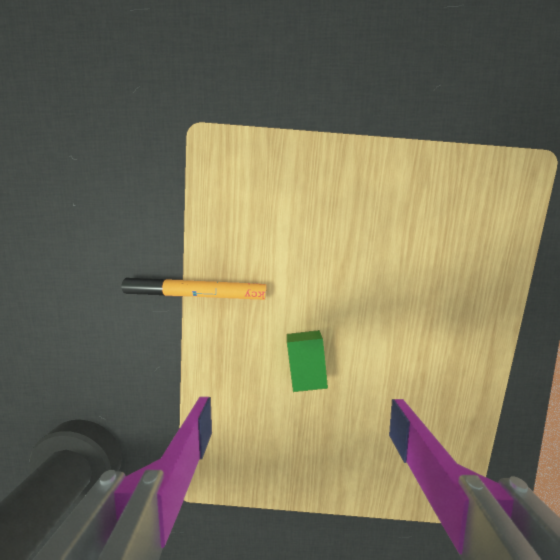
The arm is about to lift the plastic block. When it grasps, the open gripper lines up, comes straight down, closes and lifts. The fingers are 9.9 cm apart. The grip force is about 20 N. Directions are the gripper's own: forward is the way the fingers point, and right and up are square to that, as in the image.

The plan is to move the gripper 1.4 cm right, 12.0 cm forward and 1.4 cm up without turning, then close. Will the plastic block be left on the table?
Yes.

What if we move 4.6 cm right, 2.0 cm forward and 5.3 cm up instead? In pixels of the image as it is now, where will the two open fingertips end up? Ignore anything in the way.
(293, 313) and (458, 315)

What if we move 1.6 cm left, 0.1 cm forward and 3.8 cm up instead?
(179, 349) and (363, 351)

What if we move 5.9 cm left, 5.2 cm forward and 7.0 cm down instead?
(159, 449) and (282, 451)

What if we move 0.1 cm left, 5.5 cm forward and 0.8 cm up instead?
(230, 357) and (359, 358)

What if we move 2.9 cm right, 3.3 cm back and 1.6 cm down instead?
(258, 498) and (487, 502)

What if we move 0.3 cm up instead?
(211, 410) and (390, 412)

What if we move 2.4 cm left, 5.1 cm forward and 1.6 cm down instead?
(199, 388) and (328, 389)

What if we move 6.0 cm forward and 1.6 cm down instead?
(233, 382) and (357, 384)
